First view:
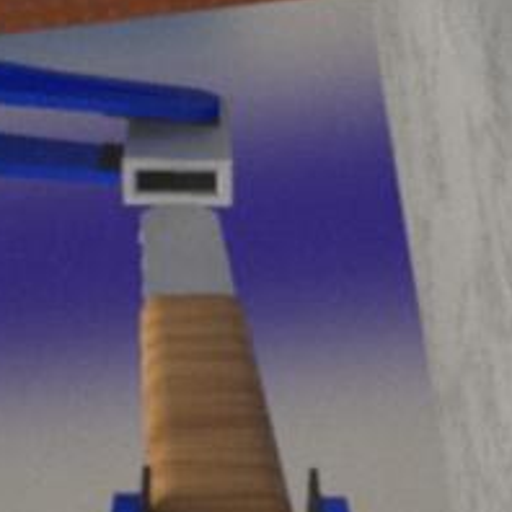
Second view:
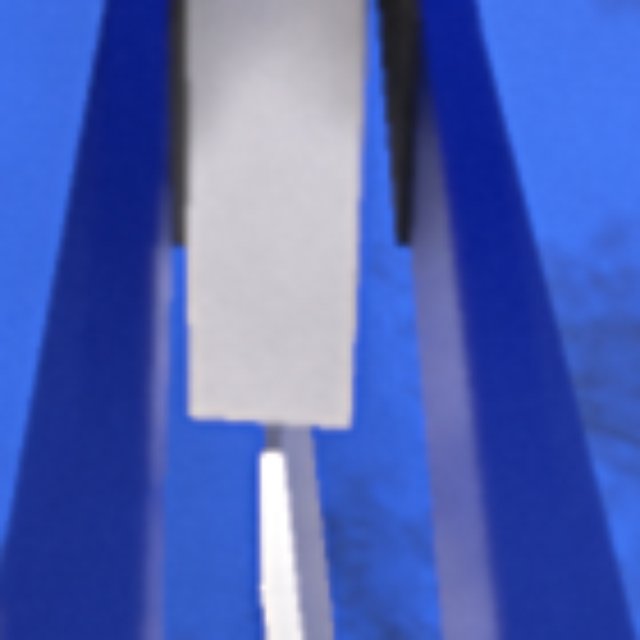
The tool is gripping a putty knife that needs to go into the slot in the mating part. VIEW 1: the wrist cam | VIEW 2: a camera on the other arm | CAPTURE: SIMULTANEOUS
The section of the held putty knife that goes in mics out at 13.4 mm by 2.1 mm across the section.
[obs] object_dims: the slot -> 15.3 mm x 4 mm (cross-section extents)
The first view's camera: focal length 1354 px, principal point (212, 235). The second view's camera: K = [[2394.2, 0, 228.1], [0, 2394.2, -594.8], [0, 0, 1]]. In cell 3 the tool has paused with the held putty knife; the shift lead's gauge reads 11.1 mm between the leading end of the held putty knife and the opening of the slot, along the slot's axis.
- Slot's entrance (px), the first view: (177, 182)
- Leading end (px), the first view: (177, 205)
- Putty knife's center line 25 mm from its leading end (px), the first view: (183, 250)
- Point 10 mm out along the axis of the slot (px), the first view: (177, 202)
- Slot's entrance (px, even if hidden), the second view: (282, 281)
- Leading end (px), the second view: (275, 409)
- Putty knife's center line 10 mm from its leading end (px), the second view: (288, 512)
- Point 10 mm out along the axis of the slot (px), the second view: (280, 397)
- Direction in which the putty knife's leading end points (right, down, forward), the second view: [-0.09, -0.87, -0.49]
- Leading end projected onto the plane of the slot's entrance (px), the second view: (276, 280)
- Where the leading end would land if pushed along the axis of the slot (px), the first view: (177, 184)
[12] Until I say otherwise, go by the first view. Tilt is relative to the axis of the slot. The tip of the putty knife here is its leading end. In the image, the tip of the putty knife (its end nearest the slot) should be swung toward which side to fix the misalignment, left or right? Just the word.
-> right
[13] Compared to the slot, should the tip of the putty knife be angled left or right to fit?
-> Right.
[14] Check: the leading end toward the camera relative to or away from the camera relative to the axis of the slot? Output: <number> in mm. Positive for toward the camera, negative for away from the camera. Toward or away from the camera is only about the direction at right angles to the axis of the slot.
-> -0.3
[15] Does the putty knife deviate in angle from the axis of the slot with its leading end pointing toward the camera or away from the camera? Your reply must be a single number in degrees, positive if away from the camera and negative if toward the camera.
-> 5
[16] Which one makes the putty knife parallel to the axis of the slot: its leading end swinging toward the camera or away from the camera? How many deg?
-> 5° toward
